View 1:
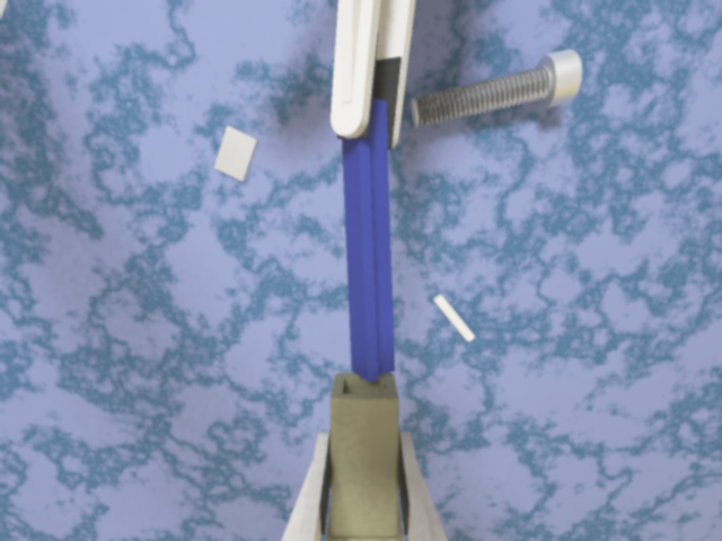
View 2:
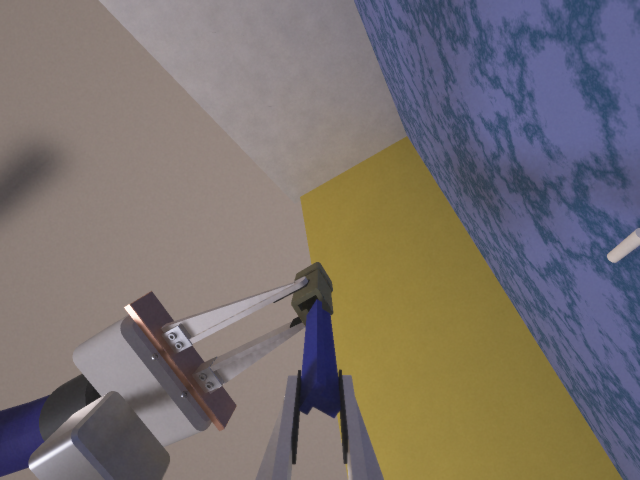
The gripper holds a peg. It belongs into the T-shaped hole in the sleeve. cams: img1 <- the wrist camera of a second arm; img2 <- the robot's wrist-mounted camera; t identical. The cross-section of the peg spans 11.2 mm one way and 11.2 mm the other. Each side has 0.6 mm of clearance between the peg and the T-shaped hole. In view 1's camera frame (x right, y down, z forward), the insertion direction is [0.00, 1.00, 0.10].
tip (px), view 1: [375, 372]
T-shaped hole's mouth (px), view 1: [364, 384]
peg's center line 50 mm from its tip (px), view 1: [369, 206]
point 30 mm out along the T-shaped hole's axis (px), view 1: [364, 283]
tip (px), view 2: [320, 312]
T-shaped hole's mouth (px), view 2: [312, 308]
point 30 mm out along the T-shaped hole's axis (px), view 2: [310, 333]
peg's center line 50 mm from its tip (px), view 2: [321, 355]
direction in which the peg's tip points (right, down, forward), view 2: [-0.02, -0.13, 0.99]
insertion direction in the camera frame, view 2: [-0.01, -0.18, 0.98]
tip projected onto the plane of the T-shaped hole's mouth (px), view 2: [320, 310]
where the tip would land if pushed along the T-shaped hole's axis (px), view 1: [375, 379]

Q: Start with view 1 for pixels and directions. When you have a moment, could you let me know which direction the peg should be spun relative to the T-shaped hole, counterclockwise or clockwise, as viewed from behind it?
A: Clockwise

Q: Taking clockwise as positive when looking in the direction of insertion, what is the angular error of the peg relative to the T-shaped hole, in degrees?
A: -27°

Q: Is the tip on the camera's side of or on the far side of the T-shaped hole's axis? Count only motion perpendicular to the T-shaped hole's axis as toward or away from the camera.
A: far side

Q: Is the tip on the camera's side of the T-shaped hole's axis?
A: no

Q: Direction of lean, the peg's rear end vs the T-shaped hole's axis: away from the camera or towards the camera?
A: away

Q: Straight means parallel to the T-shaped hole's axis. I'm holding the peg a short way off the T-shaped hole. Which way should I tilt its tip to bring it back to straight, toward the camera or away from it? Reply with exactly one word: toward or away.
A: away

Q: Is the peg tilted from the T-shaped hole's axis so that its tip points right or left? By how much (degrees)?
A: right, 2°

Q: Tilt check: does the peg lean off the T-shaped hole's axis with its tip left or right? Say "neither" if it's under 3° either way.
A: neither
